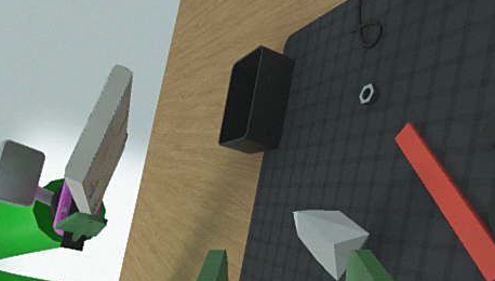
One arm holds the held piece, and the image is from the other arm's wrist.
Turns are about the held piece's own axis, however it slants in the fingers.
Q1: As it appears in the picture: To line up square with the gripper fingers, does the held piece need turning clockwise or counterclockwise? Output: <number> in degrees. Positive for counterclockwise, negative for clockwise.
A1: 9.9
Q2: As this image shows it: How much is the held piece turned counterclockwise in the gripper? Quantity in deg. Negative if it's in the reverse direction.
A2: -9.9
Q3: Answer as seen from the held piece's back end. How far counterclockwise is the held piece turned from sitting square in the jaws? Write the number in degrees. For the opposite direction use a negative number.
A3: 9.9
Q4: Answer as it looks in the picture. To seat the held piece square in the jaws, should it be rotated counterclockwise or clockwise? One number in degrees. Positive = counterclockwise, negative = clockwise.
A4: 9.9
